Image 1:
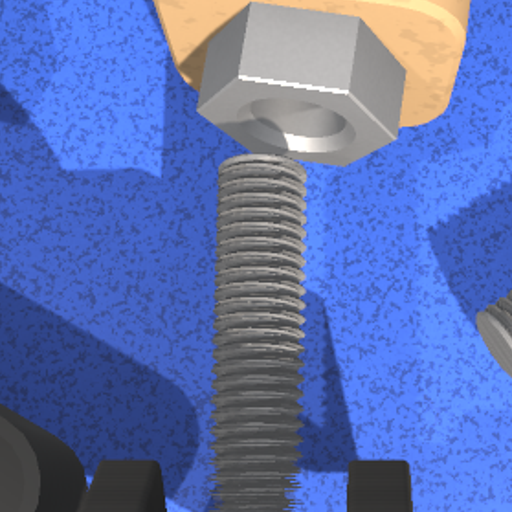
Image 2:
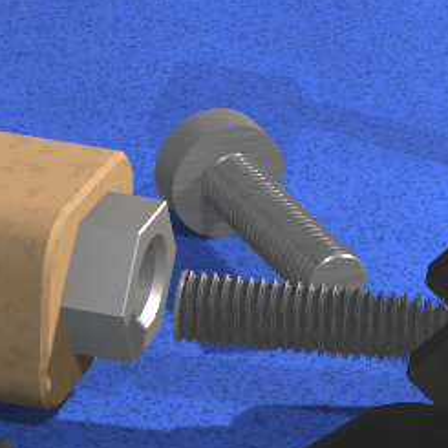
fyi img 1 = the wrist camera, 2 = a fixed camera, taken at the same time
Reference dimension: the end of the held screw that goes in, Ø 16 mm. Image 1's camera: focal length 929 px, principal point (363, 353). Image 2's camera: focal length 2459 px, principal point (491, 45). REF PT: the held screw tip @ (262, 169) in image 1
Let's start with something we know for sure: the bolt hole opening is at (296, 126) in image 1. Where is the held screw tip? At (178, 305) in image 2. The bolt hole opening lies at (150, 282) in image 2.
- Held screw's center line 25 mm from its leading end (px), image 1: (259, 308)
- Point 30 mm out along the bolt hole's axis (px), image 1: (270, 291)
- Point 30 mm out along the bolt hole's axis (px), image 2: (285, 305)
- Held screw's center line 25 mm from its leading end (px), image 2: (295, 317)
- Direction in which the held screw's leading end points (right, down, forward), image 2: [-0.99, -0.10, 0.04]
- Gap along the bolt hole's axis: 8.0 mm
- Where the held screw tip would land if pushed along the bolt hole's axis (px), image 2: (143, 299)
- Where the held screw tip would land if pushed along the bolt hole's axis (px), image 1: (269, 127)

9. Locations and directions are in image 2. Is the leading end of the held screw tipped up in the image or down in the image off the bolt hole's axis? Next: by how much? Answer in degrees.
3.9 deg down

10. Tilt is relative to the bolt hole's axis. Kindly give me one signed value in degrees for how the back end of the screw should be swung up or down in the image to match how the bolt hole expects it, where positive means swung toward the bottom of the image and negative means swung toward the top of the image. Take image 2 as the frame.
+3.9°

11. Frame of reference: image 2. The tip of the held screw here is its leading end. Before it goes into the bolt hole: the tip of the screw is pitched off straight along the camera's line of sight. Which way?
Toward the lens

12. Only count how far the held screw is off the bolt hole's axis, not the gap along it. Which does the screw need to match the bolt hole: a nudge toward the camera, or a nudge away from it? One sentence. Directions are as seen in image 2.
It needs a nudge away from the camera.

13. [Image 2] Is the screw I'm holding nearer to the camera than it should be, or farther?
It's nearer than it should be.

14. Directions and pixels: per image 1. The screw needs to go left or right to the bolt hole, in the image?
Right

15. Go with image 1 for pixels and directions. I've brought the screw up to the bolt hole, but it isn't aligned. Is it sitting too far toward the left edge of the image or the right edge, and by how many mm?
The left edge, 4.6 mm
